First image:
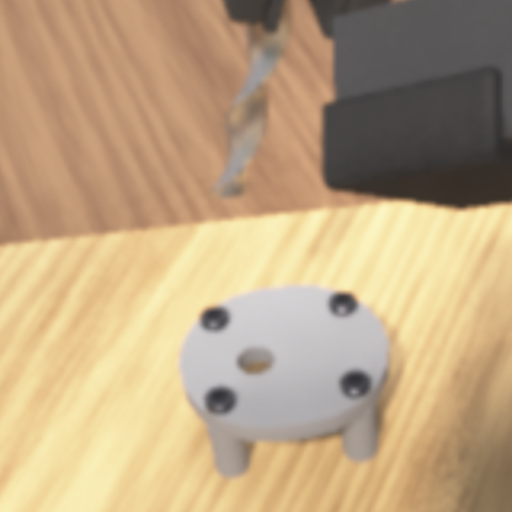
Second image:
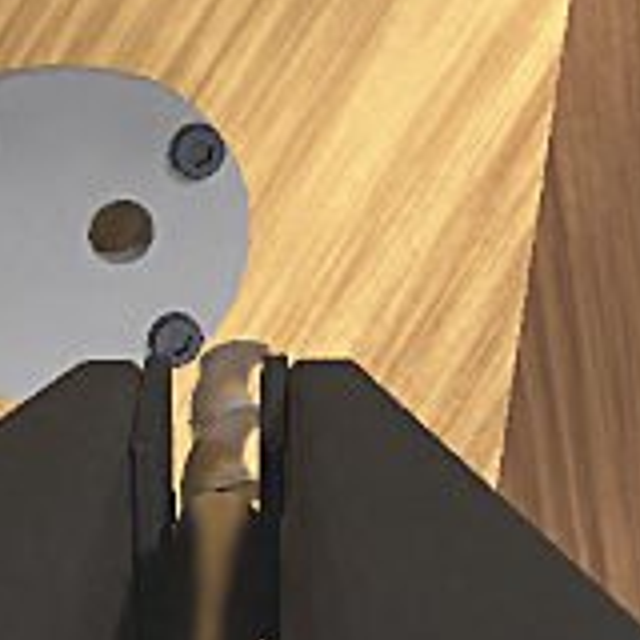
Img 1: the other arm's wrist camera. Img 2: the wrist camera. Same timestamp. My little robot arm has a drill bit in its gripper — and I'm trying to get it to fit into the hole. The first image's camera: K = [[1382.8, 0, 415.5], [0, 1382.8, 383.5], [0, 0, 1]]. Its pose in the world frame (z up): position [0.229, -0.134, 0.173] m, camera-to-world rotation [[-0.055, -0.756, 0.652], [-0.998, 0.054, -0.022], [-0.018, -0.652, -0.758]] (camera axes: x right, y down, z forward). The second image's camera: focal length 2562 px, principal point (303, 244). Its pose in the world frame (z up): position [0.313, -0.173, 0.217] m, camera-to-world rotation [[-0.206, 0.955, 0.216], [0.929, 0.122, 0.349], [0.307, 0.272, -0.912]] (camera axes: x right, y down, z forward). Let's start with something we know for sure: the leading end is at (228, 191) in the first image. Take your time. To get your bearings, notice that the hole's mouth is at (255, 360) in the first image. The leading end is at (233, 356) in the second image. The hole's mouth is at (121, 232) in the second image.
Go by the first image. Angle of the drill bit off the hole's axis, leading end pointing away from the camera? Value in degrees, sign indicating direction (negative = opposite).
-1
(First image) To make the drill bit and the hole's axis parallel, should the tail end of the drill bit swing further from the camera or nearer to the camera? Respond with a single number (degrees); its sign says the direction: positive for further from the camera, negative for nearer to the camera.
-1
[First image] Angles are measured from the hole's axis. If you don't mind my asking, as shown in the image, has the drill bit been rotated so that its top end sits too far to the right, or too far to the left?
Its top end sits 18° too far to the right.
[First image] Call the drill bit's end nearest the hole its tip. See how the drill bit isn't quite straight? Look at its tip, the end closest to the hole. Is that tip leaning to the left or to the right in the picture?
Left
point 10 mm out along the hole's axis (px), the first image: (247, 310)
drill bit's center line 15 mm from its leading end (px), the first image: (253, 91)
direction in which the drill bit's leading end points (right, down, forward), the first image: [-0.28, 0.68, 0.68]
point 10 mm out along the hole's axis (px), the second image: (154, 268)
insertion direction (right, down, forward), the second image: [-0.31, -0.27, 0.91]
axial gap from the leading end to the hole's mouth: 31 mm
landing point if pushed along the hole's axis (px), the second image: (121, 232)
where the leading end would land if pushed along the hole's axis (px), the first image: (255, 360)
